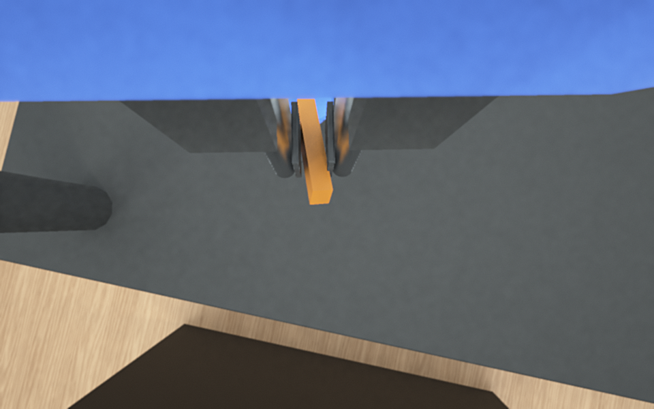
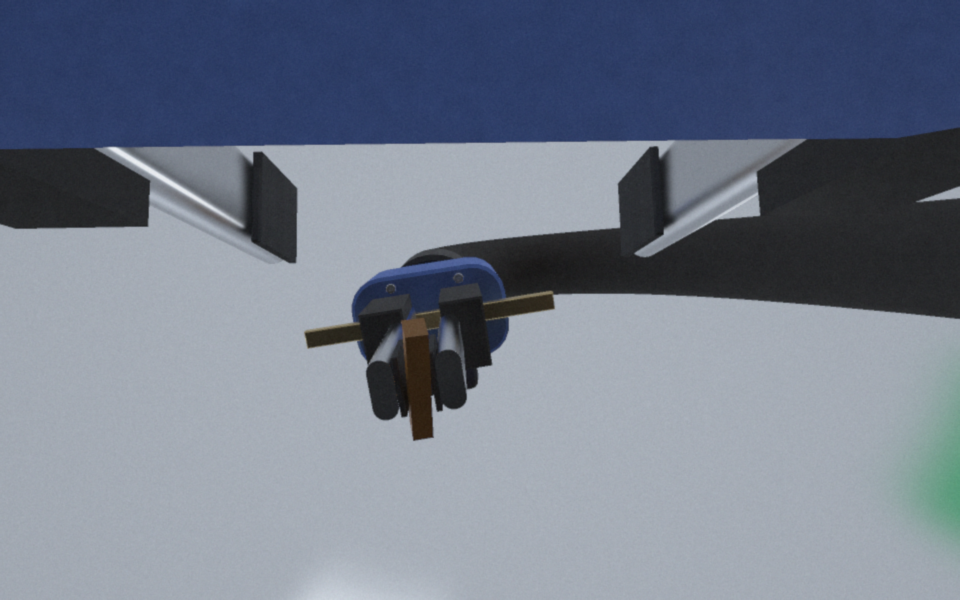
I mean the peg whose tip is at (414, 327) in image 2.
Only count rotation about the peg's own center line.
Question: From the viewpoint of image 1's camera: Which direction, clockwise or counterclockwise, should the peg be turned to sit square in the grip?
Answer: counterclockwise
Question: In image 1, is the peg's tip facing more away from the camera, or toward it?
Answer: away
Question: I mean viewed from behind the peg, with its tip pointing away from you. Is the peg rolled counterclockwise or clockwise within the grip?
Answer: clockwise
